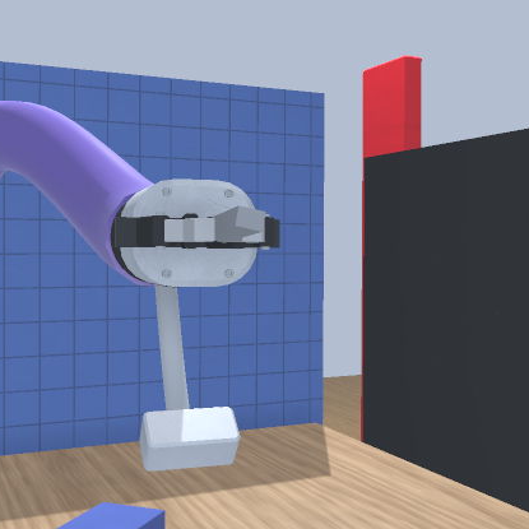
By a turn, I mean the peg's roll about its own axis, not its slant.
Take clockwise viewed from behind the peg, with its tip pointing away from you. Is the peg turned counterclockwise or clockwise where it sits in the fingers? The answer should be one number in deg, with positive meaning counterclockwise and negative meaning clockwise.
12
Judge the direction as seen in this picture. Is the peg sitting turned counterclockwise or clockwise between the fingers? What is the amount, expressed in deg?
12° clockwise
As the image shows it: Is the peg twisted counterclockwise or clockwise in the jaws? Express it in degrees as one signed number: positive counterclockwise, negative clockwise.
-12
